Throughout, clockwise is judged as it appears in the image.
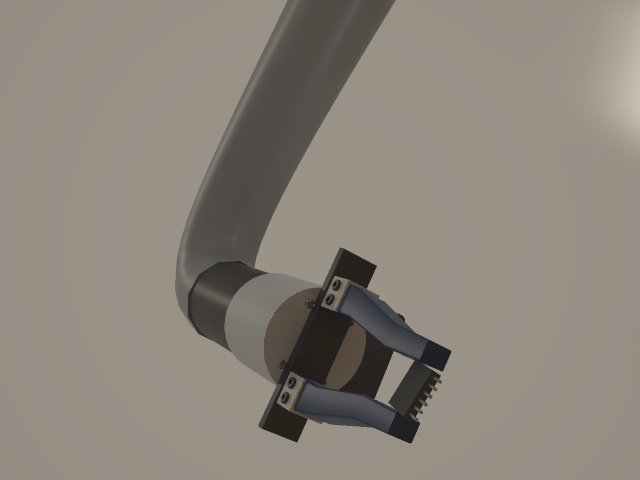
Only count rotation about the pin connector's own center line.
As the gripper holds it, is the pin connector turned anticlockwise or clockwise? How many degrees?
Clockwise, 7 degrees
